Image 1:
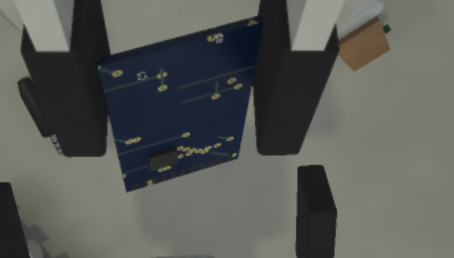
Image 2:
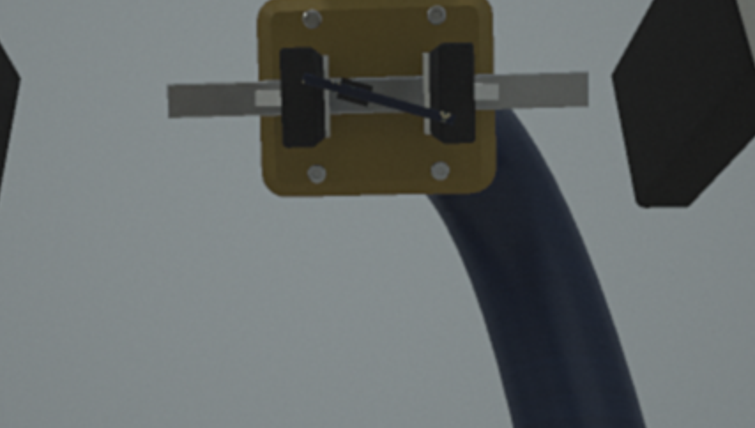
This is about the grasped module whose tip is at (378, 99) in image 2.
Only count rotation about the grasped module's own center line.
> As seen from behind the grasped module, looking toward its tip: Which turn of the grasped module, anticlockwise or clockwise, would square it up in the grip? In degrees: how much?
Clockwise, 17°
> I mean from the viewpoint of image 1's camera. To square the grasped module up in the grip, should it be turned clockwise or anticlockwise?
Clockwise
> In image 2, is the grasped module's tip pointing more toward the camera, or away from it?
Toward
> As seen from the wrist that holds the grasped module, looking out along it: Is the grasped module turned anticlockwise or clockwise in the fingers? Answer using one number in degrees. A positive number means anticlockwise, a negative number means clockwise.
17
